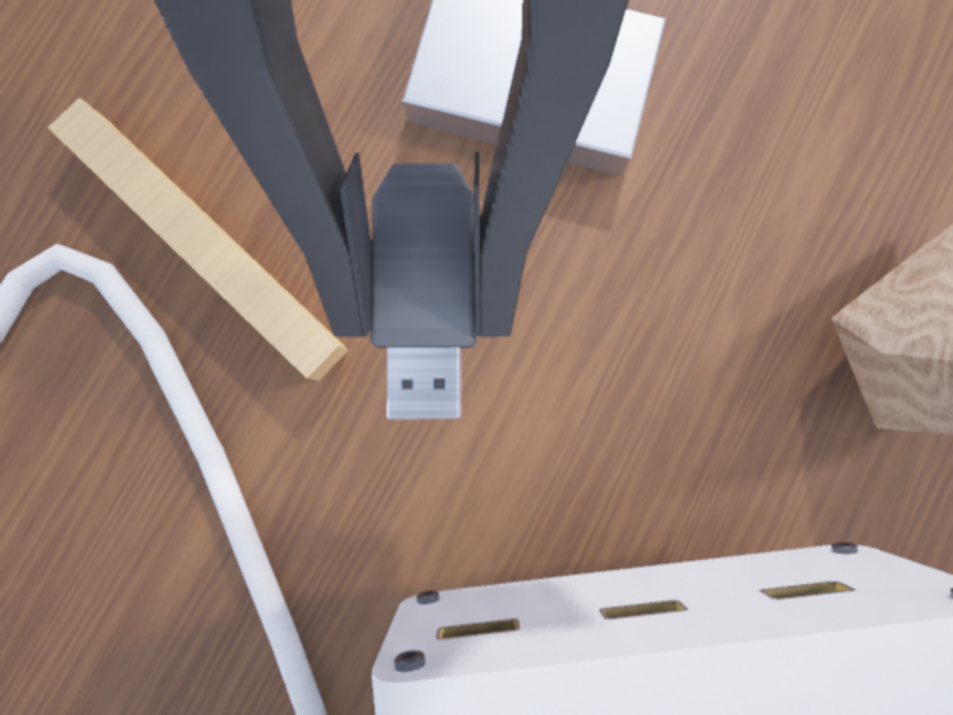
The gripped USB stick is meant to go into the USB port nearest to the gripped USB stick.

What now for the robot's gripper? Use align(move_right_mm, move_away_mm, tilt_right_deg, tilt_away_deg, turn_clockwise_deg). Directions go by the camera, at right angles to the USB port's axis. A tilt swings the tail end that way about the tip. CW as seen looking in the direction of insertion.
align(5.1, 0.3, -6, 3, 0)

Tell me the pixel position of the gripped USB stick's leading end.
(424, 418)

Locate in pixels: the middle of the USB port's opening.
(478, 629)

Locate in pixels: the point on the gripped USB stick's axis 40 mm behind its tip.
(425, 185)

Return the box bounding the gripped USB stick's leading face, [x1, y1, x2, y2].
[386, 417, 460, 419]

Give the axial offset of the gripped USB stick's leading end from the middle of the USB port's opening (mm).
35 mm

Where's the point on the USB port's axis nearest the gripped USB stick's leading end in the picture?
(454, 414)

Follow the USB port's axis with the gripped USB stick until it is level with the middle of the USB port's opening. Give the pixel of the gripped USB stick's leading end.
(446, 634)
